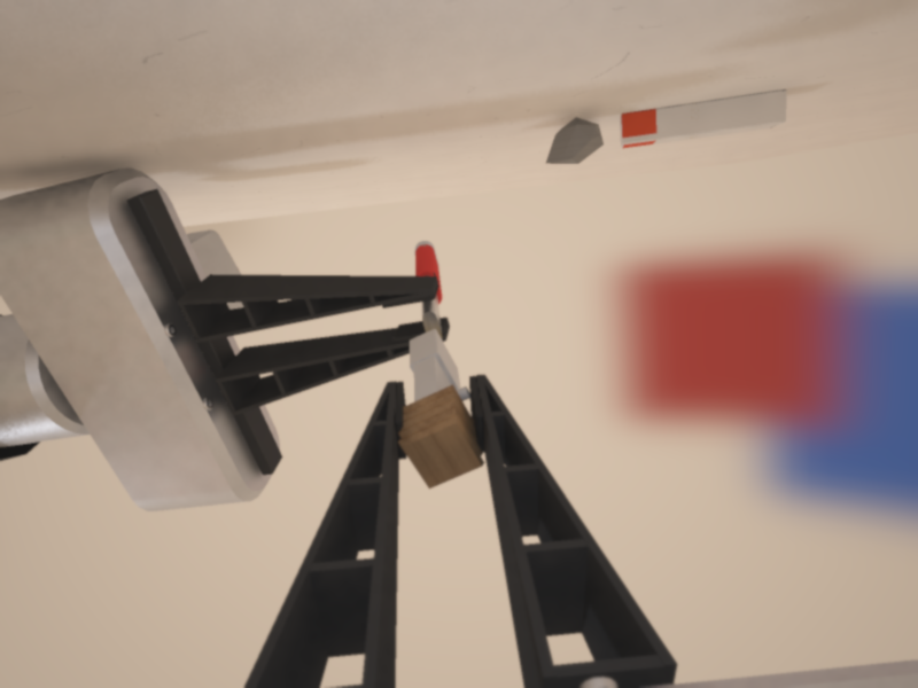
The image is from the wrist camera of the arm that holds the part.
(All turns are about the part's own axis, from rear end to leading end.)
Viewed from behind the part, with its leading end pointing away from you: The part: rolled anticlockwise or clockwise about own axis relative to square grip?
anticlockwise

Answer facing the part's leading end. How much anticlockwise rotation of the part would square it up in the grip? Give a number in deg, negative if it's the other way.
23

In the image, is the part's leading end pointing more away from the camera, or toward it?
away

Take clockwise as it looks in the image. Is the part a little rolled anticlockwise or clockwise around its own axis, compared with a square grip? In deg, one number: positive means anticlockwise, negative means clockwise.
23
